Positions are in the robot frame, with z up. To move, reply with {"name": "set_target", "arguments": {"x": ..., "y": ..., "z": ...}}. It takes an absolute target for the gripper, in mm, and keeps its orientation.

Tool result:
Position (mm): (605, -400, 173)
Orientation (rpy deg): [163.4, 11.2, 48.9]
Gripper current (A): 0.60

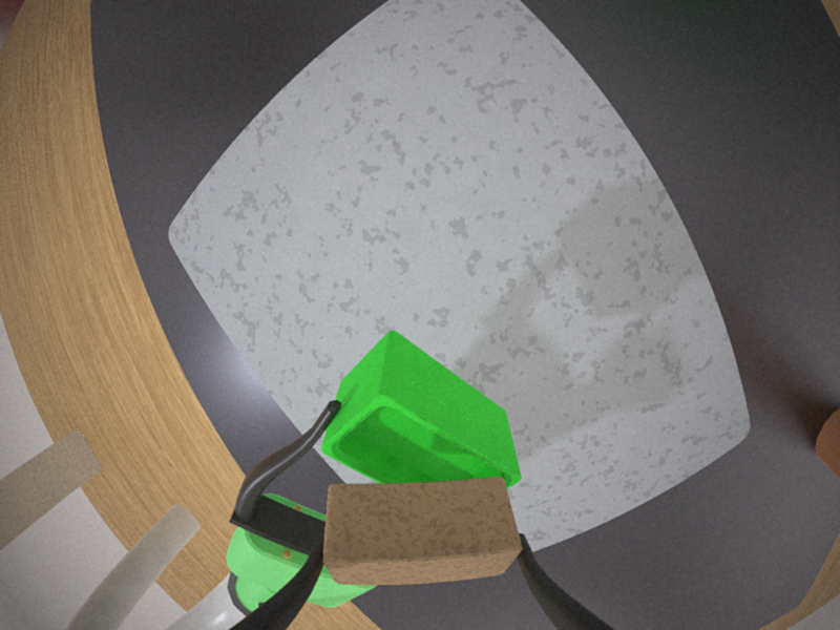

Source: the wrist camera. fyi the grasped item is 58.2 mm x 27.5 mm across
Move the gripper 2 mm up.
{"name": "set_target", "arguments": {"x": 605, "y": -400, "z": 175}}
